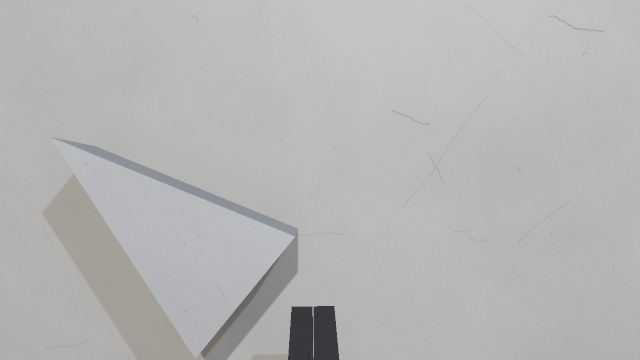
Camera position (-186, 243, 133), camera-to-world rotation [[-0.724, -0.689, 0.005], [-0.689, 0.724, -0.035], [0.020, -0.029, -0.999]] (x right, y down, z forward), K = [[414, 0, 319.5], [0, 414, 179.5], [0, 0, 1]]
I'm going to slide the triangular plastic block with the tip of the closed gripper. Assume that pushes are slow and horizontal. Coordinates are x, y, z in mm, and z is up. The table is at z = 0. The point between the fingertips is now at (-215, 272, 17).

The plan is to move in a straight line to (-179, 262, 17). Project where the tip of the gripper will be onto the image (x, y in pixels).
(244, 222)

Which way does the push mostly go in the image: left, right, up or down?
up

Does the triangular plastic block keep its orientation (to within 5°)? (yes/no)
no

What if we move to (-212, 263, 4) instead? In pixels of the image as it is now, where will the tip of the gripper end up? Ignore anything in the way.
(327, 294)
